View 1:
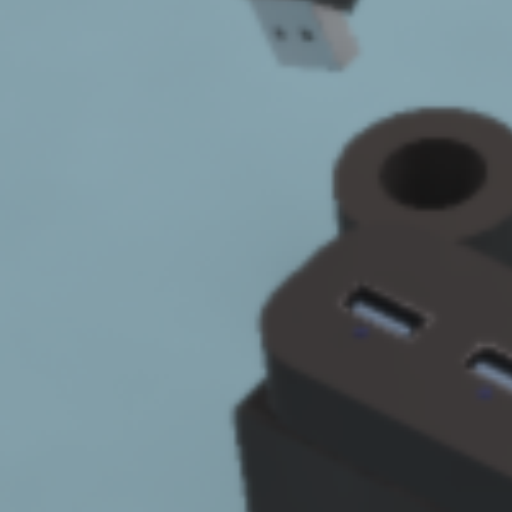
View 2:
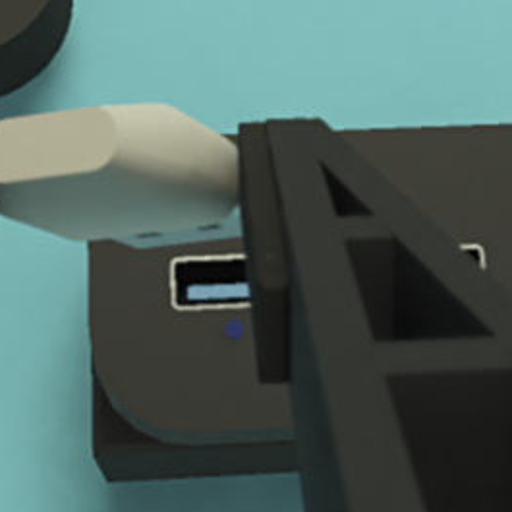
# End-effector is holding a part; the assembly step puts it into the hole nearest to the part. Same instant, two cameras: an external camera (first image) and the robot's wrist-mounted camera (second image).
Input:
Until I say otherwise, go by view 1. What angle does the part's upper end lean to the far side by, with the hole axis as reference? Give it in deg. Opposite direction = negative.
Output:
14
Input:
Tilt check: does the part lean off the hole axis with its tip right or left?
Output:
right
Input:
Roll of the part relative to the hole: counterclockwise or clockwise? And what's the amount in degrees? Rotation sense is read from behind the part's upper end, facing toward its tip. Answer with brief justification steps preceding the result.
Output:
Across its tip, its midline runs from (310,70) to (331,50)
Matched to the hole, that would run from (310,70) to (331,50)
So it's rolled about 0°
Final answer: 0°
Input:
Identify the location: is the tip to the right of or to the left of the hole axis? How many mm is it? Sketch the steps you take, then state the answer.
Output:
Tip at (321,60), hole at (385,311)
Gap along the axis ≈ 46.0 mm
Pushed straight in, it lands at (350,313)
Its miss has a component of 34.7 px left
Scale that way ≈ 7.21 px/mm
Offset = 34.7 / 7.21 = 4.8 mm
Final answer: 4.8 mm left
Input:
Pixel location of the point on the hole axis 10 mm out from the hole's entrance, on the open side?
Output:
(379,258)
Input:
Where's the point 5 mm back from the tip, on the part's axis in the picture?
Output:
(306,28)
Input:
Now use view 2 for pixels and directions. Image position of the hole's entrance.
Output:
(231,281)
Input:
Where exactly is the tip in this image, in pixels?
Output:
(202,214)
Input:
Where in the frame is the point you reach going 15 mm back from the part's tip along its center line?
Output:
(130,182)
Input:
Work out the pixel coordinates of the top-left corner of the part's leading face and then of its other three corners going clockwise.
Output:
(135,196), (268,179), (271,233), (136,249)
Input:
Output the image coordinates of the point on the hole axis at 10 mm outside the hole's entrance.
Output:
(233,262)
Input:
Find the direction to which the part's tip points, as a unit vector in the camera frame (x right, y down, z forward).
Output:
[0.30, 0.28, 0.91]
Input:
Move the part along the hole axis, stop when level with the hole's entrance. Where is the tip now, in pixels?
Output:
(199,311)
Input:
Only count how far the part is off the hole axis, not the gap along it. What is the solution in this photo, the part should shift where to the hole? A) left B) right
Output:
B
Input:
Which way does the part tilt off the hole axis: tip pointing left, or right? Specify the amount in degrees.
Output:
21° right
